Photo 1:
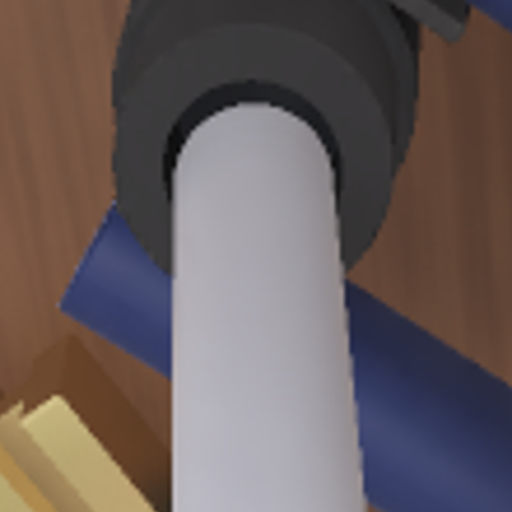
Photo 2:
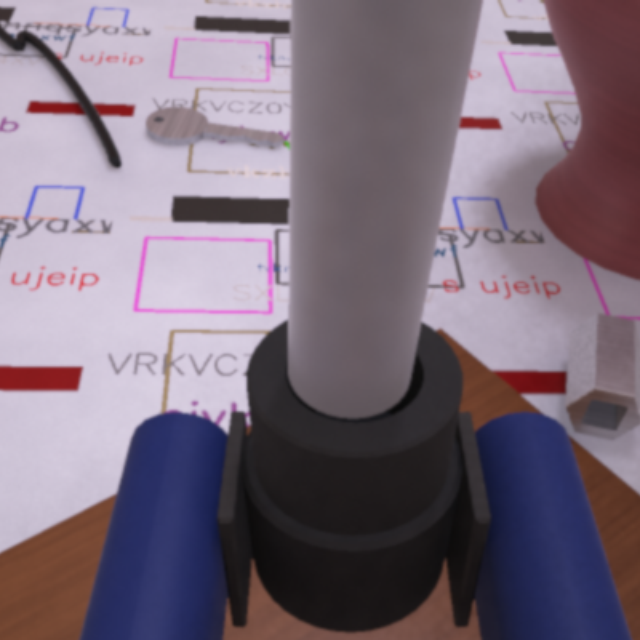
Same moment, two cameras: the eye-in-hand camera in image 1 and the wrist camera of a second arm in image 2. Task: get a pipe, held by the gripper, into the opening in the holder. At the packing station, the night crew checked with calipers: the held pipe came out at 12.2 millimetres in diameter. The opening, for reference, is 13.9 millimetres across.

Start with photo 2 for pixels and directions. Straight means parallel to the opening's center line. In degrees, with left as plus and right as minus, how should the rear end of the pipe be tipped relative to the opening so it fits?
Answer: +3°
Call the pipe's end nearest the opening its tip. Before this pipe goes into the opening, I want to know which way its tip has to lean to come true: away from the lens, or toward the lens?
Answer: Toward the lens
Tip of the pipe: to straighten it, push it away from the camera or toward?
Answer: Toward
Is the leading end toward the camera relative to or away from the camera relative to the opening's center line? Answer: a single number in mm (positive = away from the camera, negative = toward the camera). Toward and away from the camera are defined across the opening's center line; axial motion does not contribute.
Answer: -0.5
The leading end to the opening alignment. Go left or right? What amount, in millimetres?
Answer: right, 0.5 mm
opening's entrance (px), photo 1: (252, 172)
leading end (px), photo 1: (253, 184)
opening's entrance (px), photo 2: (354, 371)
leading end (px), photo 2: (349, 369)
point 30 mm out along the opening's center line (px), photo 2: (364, 73)
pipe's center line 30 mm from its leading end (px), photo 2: (377, 84)
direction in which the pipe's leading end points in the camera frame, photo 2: [-0.05, 0.60, 0.80]
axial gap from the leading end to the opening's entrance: 0.6 mm
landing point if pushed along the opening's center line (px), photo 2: (349, 374)
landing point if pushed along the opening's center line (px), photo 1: (254, 181)
